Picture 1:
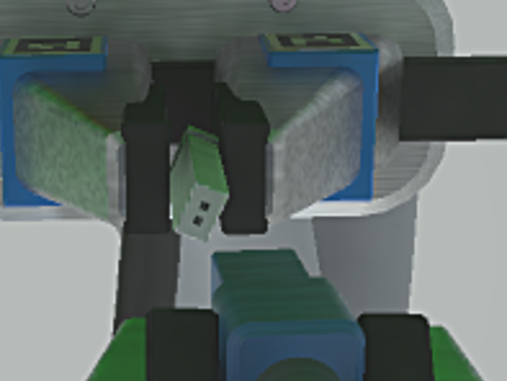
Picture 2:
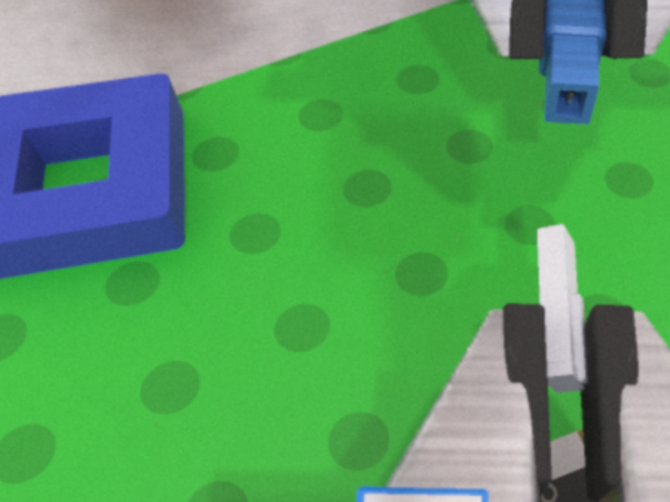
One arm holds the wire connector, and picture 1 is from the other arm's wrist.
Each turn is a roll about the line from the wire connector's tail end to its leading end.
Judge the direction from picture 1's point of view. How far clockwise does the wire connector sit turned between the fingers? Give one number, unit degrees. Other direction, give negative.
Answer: 23
